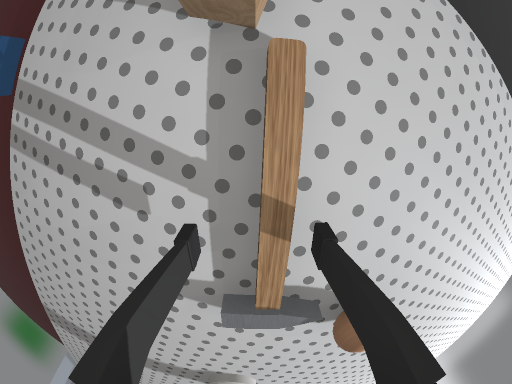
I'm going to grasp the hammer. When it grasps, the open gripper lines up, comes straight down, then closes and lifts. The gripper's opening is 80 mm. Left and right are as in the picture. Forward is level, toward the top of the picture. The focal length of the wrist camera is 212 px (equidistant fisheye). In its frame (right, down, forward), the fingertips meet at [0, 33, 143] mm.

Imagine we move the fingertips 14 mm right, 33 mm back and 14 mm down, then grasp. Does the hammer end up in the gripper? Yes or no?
Yes

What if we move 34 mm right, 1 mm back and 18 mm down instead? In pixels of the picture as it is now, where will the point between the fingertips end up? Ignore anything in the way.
[299, 226]

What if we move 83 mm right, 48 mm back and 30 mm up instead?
[363, 305]

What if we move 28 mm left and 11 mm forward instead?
[214, 225]

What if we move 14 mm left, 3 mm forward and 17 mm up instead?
[233, 250]

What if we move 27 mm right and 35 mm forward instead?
[299, 191]
